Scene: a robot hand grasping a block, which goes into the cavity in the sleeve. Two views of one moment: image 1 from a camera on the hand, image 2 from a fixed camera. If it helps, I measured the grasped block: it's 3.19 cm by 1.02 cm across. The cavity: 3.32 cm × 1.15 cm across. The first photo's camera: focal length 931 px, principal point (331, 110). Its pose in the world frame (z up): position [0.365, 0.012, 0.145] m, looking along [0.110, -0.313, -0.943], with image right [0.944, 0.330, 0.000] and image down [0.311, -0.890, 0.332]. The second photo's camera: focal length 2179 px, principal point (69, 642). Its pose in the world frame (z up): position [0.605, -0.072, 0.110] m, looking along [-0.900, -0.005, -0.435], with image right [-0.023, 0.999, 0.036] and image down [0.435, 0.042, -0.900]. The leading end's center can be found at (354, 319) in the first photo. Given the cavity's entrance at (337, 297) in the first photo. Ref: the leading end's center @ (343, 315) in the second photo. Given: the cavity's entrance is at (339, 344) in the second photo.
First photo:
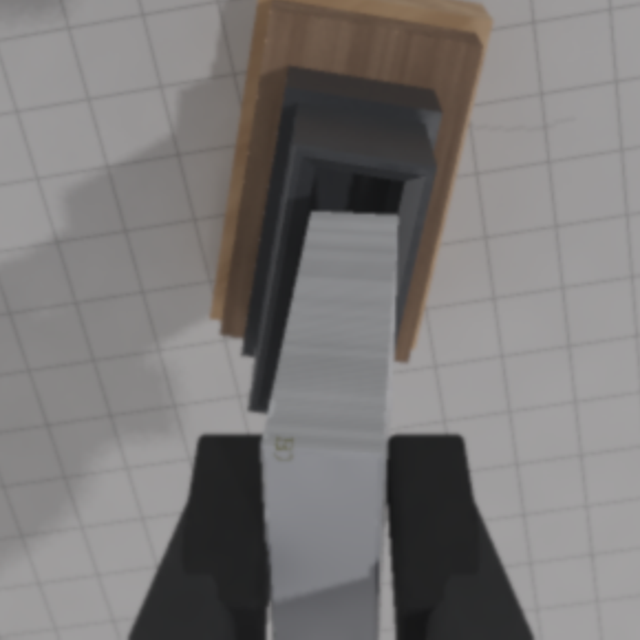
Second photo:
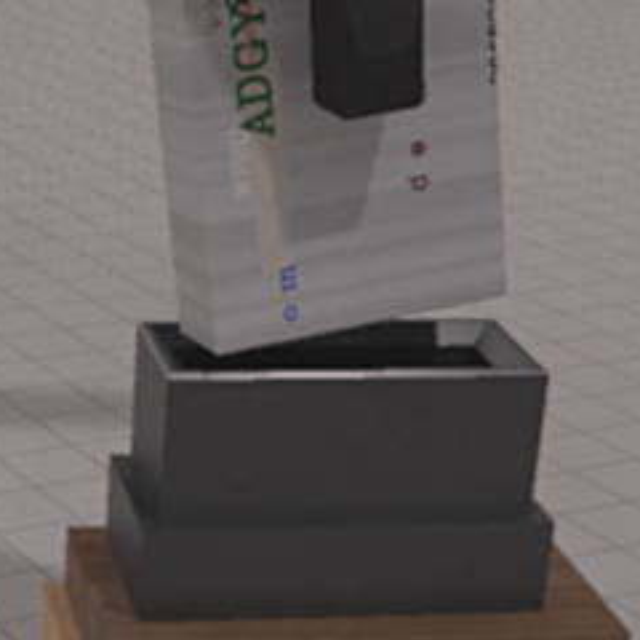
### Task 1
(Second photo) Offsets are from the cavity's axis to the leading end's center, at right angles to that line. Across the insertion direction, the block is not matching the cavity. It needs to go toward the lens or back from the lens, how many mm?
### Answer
Back from the lens, 2 mm.
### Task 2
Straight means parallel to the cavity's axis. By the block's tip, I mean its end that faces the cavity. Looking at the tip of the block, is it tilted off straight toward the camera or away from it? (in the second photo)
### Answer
Toward
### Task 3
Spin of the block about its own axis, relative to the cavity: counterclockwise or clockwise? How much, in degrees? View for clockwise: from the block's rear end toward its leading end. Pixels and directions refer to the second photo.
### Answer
10° counterclockwise
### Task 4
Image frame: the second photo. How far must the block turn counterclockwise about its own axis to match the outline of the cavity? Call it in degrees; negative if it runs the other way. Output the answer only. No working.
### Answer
-10
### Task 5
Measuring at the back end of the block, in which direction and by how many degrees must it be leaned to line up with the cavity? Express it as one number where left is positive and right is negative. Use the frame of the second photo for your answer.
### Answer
-9°
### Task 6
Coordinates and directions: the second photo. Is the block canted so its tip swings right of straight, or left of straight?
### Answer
Right
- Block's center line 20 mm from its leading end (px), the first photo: (339, 441)
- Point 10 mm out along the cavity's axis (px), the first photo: (338, 340)
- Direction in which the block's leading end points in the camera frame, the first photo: [0.10, -0.45, 0.89]
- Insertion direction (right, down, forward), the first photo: [0.00, -0.33, 0.94]
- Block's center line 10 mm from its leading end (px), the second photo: (336, 218)
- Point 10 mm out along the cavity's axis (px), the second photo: (348, 250)
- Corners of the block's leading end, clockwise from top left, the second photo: (180, 334), (460, 277), (507, 296), (216, 356)
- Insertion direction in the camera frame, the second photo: [-0.04, 0.90, 0.44]
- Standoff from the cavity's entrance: 4 mm
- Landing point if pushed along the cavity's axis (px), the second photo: (340, 351)
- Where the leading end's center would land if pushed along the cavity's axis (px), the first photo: (353, 302)
